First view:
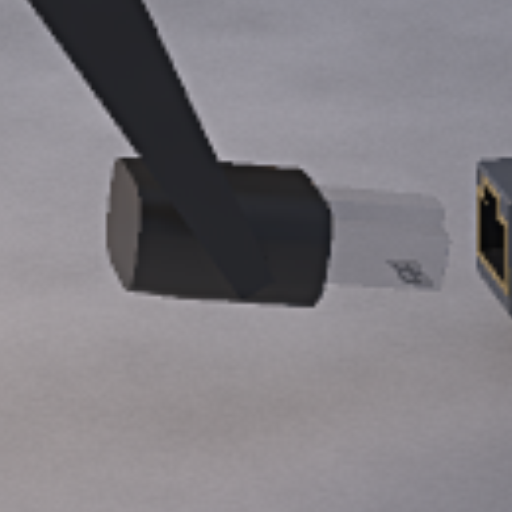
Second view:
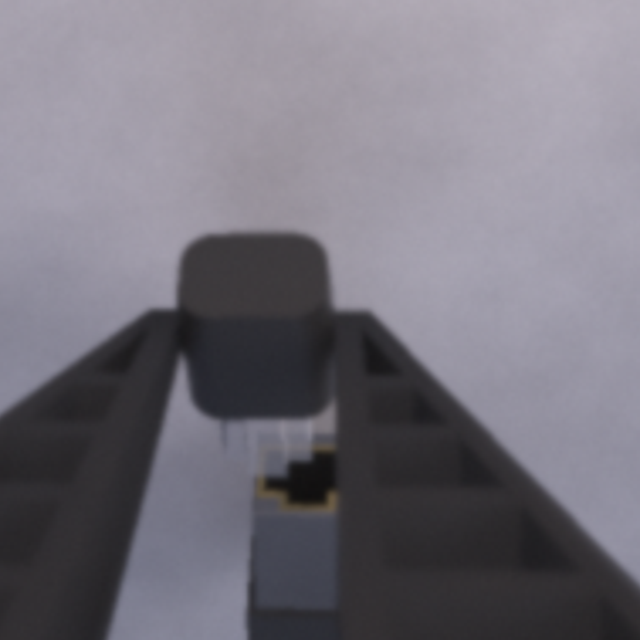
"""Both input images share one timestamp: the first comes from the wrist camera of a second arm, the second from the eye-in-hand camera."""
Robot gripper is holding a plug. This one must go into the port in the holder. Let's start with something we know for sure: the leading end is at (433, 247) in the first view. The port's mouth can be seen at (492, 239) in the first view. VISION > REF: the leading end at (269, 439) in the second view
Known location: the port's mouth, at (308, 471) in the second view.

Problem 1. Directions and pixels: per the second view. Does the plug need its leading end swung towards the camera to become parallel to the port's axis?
Yes

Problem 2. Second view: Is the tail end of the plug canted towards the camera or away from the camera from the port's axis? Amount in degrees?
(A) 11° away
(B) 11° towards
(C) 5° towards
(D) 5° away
B

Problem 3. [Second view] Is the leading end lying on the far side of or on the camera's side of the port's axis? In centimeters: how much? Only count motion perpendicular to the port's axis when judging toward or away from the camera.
0.2 cm to the camera's side

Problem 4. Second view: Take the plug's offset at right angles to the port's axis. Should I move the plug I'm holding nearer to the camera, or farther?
I should move it farther.

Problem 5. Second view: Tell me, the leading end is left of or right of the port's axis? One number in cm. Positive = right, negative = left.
-0.5

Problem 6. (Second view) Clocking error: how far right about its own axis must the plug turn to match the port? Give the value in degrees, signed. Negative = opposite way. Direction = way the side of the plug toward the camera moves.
-1

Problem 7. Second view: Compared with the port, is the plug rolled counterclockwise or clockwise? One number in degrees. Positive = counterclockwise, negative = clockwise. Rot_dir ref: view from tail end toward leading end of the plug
1

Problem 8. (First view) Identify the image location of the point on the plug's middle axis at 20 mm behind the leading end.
(269, 234)

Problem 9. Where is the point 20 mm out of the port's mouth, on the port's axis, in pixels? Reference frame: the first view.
(330, 258)

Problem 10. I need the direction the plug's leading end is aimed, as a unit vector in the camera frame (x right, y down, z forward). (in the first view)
[0.94, 0.00, 0.34]

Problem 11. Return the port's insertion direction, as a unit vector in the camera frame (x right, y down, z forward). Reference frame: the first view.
[0.96, -0.16, 0.21]

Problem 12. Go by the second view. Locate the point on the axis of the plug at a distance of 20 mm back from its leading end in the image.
(261, 356)

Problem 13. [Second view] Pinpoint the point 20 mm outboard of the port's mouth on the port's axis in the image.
(307, 369)

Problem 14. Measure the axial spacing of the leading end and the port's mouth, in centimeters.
0.9

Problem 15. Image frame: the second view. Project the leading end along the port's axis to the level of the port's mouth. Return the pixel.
(270, 482)

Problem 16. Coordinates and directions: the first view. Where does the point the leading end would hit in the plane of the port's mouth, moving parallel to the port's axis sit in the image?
(504, 239)

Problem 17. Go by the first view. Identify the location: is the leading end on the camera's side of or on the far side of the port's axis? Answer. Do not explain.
Camera's side

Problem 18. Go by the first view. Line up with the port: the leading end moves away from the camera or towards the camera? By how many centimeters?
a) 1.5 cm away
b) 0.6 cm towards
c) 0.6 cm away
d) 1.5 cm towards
c
